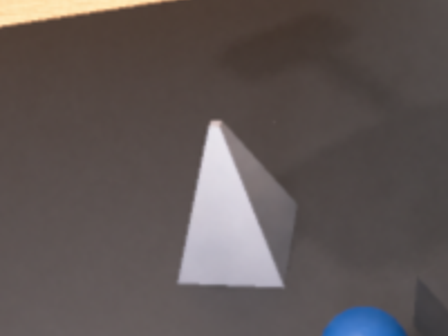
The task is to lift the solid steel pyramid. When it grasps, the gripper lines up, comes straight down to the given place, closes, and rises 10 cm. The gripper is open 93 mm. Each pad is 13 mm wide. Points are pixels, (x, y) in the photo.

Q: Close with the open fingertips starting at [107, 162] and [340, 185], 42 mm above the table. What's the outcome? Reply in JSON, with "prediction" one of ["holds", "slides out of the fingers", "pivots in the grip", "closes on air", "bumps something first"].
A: {"prediction": "holds"}
